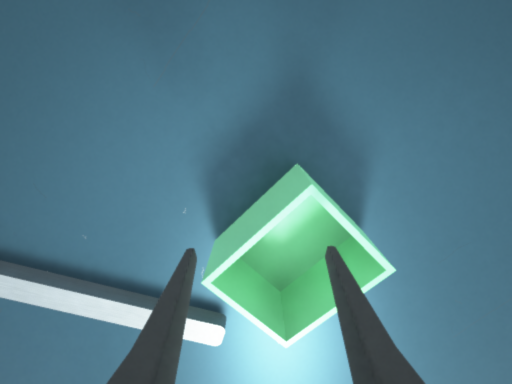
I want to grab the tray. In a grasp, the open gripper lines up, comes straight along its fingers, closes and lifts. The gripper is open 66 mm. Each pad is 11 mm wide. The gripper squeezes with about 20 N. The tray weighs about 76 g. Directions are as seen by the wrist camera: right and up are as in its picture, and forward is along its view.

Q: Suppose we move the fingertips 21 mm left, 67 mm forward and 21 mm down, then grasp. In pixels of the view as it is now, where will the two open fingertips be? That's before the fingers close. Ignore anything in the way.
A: (190, 258) and (274, 257)

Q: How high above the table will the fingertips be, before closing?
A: 14 mm

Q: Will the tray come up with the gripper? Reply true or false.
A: true

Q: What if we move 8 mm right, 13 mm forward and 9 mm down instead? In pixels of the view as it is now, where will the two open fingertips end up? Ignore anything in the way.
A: (216, 262) and (333, 260)

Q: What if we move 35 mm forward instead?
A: (209, 239) and (310, 238)

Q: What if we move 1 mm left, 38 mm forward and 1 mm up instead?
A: (208, 237) and (307, 235)

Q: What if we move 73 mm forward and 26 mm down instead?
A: (218, 262) and (300, 261)

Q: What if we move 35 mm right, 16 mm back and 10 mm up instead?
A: (265, 239) and (415, 237)

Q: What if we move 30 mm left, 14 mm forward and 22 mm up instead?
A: (147, 207) and (264, 205)

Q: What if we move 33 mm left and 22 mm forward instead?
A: (150, 244) and (260, 242)
